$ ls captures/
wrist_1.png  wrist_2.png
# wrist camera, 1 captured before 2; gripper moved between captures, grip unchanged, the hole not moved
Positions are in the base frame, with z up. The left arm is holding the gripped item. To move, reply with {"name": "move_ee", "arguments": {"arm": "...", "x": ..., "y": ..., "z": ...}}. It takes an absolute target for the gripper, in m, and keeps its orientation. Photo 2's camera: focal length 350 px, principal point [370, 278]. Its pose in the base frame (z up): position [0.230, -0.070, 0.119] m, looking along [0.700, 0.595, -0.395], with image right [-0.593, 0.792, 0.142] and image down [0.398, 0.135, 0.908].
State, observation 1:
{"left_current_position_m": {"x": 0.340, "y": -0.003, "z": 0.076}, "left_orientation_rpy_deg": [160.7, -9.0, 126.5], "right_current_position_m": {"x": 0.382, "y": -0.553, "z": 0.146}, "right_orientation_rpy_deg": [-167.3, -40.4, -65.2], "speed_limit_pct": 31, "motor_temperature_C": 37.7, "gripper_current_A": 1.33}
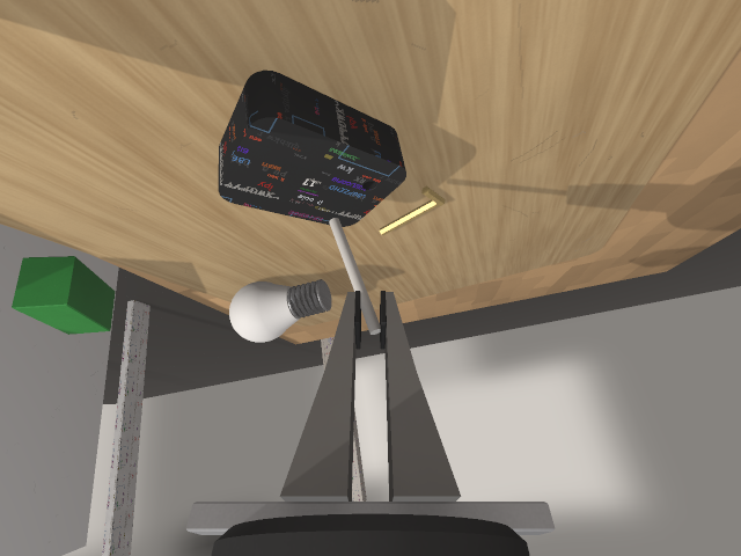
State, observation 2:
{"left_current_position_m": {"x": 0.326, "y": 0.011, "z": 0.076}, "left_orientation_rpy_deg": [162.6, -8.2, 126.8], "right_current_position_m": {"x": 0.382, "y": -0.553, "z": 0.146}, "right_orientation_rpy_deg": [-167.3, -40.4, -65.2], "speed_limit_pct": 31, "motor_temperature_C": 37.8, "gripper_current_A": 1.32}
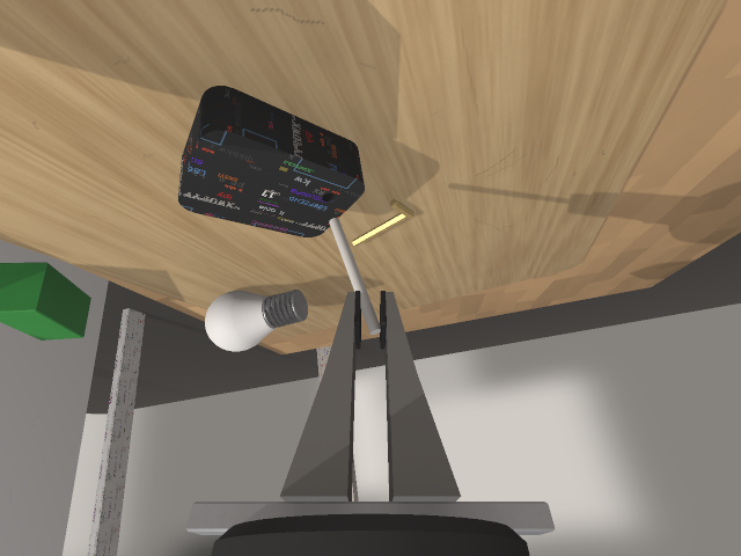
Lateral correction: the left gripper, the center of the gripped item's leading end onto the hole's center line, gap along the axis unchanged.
{"name": "move_ee", "arguments": {"arm": "left", "x": 0.326, "y": 0.010, "z": 0.076}}
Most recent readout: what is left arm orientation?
[162.6, -8.2, 126.8]
